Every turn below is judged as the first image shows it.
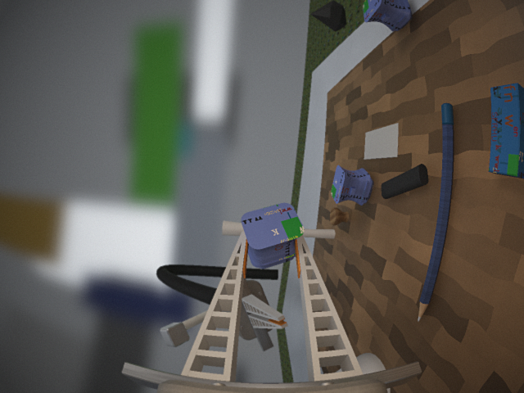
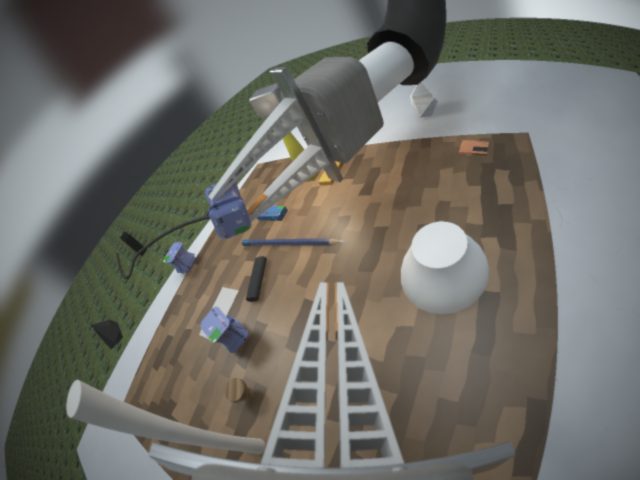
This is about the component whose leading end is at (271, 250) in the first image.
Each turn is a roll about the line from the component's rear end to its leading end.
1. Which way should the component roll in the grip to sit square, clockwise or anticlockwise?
clockwise
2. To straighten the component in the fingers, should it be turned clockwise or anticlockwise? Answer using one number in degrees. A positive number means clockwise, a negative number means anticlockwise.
+19
